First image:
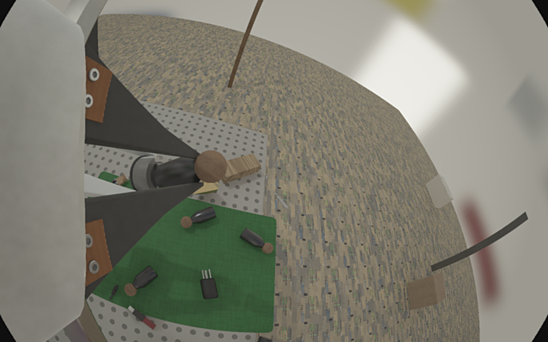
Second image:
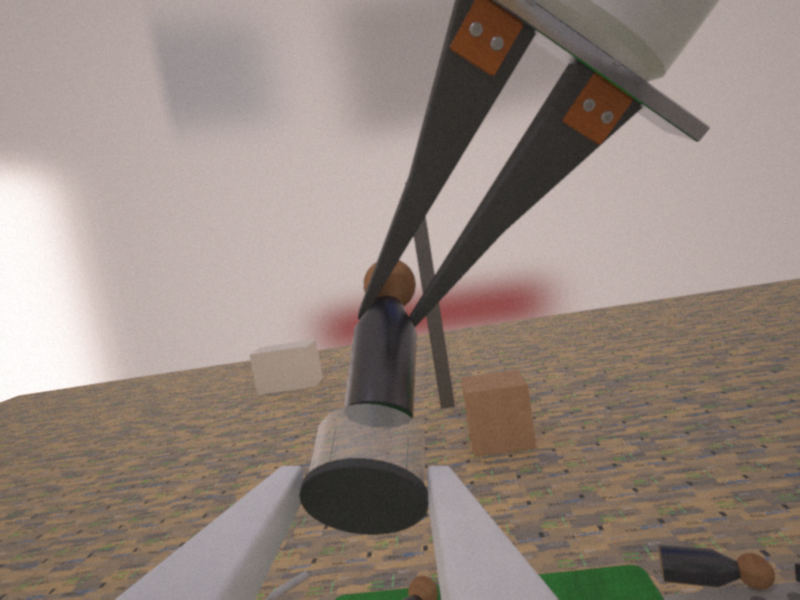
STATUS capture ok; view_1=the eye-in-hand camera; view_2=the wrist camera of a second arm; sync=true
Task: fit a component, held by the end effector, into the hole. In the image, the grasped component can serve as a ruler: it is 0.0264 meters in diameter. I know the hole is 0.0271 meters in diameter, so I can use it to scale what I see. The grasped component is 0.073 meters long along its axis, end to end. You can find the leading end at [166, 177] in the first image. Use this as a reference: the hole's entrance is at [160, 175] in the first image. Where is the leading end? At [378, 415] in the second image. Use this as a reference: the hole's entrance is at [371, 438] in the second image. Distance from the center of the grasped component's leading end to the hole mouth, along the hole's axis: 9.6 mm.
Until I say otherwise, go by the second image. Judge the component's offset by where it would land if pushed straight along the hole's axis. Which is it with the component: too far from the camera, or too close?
Too close to the camera, 1.2 mm.

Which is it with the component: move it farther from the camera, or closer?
Move it farther from the camera, 1.2 mm.

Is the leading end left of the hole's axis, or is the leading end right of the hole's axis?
Right

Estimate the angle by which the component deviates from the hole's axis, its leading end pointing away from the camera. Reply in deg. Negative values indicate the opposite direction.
17

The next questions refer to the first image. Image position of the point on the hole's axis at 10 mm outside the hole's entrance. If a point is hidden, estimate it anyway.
[167, 175]

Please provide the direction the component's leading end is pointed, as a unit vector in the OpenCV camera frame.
[-0.89, 0.14, 0.43]

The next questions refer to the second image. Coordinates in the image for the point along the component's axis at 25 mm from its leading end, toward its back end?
[383, 356]

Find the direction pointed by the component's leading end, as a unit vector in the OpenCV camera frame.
[-0.06, 0.82, -0.57]

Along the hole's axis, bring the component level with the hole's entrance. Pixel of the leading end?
[376, 437]

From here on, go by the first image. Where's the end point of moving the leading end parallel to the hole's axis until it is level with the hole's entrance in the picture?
[159, 176]
